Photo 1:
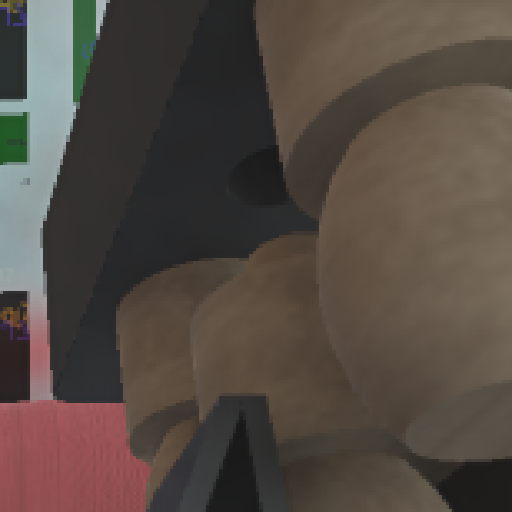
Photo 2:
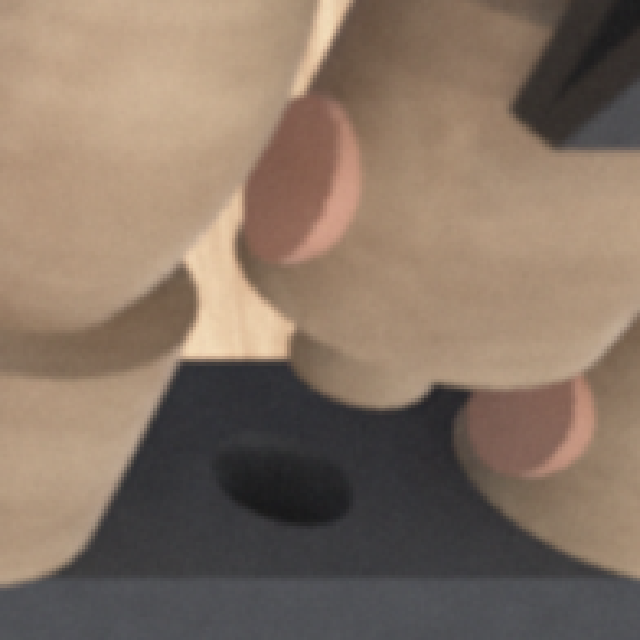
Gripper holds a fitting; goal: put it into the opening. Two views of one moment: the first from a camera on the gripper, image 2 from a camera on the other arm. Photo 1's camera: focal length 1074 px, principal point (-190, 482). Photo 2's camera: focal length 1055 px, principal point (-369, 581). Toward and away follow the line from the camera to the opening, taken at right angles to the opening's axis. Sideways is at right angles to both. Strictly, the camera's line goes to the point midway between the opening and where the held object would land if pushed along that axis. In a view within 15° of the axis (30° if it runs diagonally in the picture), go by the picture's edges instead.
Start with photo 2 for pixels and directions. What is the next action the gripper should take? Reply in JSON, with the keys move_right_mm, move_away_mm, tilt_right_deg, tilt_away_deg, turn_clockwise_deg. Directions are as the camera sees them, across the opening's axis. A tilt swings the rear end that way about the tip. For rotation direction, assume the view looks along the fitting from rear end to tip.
{"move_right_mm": 0.0, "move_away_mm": 0.0, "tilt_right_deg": 0, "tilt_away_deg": 0, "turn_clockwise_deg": 0}
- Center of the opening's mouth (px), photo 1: (277, 176)
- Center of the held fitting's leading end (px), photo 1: (291, 258)
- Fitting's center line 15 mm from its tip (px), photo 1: (319, 410)
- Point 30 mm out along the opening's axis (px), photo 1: (333, 478)
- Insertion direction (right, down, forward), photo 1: [0.03, -0.91, 0.41]
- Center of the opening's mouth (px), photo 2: (280, 477)
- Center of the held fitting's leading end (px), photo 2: (353, 366)
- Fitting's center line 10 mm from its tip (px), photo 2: (458, 208)
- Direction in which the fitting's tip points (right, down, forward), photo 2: [0.00, 0.64, 0.77]
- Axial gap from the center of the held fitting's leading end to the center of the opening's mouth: 9 mm
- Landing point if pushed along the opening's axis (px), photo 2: (280, 477)
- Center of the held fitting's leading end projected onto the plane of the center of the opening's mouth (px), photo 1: (276, 176)
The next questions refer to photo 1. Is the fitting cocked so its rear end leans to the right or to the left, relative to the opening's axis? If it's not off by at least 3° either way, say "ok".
ok
